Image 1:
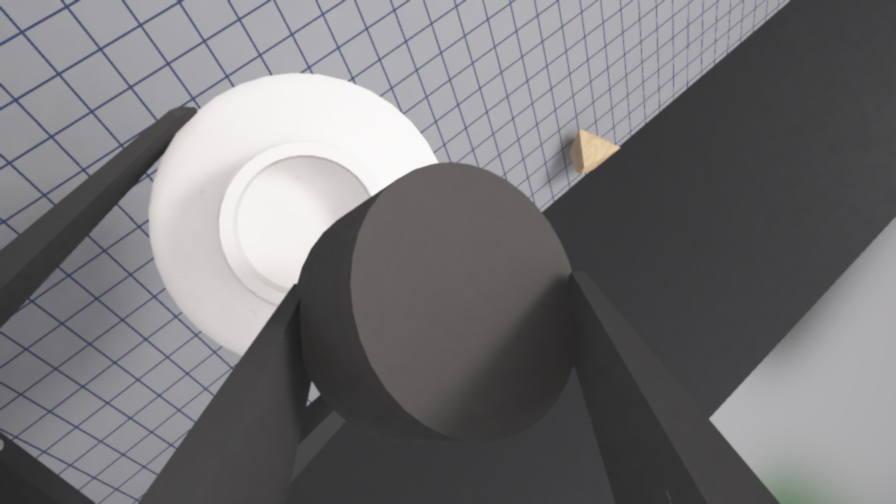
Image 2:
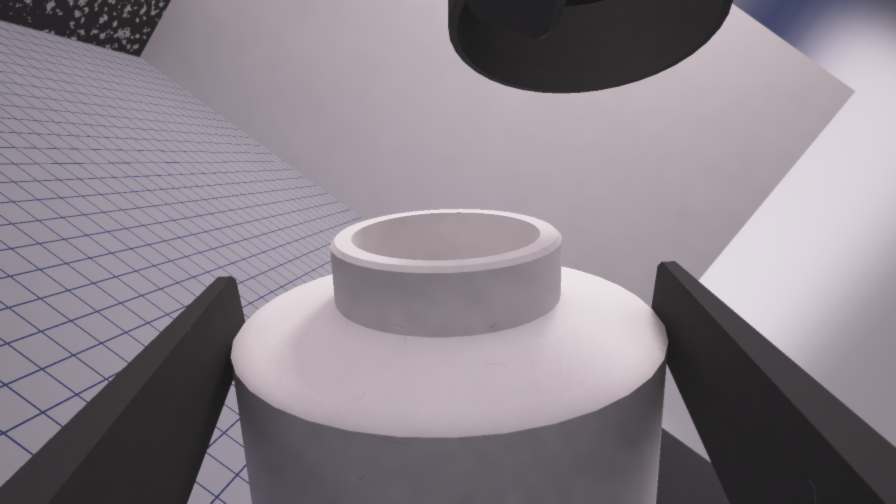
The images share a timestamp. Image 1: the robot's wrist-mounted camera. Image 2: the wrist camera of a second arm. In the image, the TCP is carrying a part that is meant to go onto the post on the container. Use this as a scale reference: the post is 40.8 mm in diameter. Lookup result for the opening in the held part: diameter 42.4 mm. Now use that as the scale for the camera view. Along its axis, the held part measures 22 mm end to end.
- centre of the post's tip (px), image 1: [307, 226]
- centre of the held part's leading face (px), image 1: [408, 317]
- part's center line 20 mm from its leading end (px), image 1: [470, 297]
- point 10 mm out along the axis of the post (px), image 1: [307, 228]
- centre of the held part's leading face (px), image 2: [584, 28]
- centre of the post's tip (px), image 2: [445, 232]
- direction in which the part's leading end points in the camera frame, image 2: [-0.01, 0.97, -0.23]
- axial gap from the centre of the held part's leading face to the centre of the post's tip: 34 mm
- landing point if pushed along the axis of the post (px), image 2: [578, 225]
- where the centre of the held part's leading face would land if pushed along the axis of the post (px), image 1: [386, 290]
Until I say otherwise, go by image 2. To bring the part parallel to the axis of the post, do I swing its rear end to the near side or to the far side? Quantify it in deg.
near side, 29°
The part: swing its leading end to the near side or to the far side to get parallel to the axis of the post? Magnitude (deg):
far side, 29°
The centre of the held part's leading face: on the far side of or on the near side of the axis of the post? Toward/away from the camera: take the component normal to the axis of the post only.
far side
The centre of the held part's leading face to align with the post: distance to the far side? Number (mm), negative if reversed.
-5
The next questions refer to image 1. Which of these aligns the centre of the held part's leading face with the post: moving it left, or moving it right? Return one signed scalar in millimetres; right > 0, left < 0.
-18
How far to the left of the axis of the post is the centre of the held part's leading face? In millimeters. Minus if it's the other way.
-18
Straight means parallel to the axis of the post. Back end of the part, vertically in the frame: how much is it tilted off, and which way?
18°, up
